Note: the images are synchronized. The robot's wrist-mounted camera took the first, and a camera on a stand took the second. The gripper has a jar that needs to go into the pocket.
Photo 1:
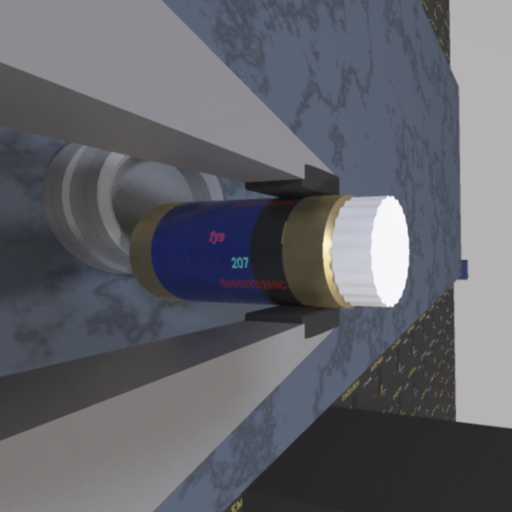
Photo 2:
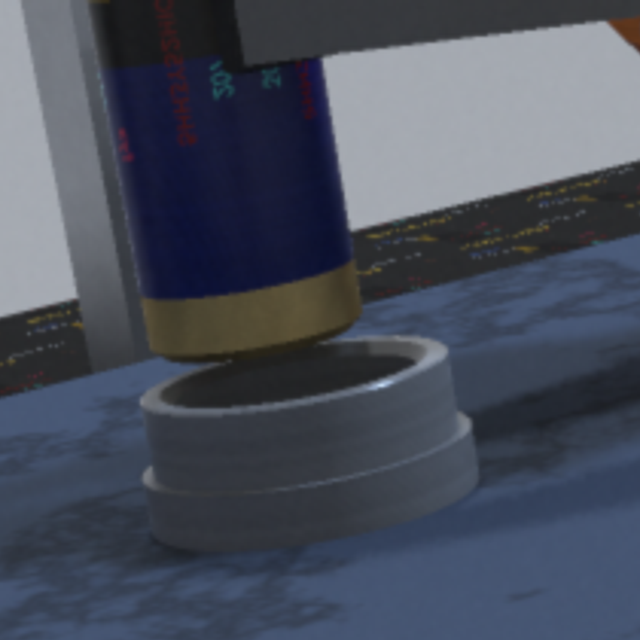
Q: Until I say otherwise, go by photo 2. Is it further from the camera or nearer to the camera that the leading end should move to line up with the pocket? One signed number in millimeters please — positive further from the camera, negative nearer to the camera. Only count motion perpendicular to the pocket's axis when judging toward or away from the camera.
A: -18.2

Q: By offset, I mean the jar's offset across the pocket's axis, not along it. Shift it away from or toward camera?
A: Toward

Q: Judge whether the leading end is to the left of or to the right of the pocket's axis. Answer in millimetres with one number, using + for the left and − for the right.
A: 4.9

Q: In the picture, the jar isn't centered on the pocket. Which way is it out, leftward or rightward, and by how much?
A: Leftward, 4.9 mm
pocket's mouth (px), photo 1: (172, 203)
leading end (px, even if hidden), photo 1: (175, 251)
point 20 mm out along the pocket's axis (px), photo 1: (214, 201)
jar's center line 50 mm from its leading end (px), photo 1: (289, 251)
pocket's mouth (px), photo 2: (293, 373)
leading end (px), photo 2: (258, 340)
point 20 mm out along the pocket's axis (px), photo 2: (272, 253)
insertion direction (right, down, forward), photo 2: [0.17, 0.94, 0.31]
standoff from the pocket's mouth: 3.3 mm
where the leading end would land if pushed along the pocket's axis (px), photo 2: (261, 358)
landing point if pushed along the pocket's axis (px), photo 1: (169, 251)
